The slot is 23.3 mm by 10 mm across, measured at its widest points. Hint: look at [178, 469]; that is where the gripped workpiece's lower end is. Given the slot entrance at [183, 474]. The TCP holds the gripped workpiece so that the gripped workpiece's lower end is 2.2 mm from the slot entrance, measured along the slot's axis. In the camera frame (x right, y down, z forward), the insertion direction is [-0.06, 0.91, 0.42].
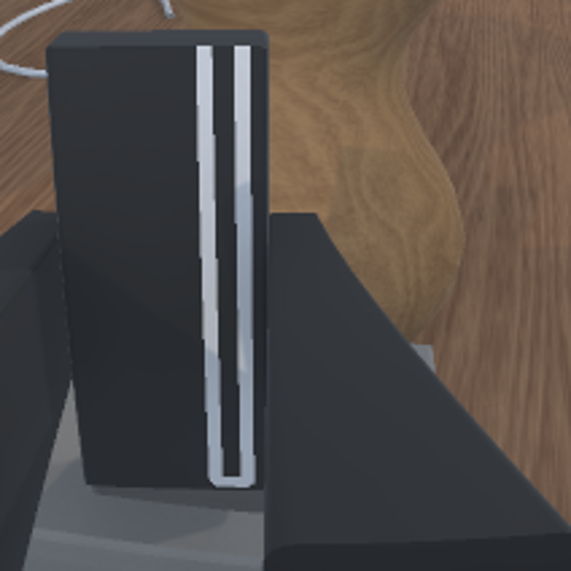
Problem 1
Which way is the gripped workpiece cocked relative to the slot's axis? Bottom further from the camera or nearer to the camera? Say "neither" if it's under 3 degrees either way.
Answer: nearer

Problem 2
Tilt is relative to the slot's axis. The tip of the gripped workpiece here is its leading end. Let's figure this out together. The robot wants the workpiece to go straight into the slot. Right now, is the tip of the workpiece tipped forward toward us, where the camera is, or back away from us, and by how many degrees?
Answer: Forward toward us, 8 degrees.

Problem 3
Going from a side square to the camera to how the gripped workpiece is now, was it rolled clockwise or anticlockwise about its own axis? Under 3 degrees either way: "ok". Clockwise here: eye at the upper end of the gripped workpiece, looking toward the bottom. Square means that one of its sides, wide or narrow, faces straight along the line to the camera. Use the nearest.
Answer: clockwise

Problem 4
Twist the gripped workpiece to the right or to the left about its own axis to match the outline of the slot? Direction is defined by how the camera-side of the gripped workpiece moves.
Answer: left

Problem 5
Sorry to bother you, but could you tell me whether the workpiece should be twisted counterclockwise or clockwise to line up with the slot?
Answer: Clockwise

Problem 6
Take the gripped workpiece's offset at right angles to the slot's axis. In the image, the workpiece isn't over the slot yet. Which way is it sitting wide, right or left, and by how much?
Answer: Left, 0.7 mm

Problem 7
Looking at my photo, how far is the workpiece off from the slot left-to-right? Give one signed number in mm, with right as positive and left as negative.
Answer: -0.7 mm

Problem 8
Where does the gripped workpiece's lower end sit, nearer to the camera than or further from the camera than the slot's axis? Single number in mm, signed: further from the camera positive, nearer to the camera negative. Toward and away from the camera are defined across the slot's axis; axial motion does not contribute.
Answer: -1.3

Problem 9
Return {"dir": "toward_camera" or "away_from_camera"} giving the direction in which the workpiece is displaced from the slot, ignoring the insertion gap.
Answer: {"dir": "toward_camera"}

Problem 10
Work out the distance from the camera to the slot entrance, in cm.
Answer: 11.9 cm

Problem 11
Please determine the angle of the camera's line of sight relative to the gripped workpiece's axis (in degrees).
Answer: 53

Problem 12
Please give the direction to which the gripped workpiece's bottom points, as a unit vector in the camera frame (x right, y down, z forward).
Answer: [0.00, 0.96, 0.29]

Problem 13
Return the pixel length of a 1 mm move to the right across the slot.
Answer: 8.3

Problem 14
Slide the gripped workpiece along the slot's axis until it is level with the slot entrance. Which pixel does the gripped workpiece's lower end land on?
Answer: [178, 482]
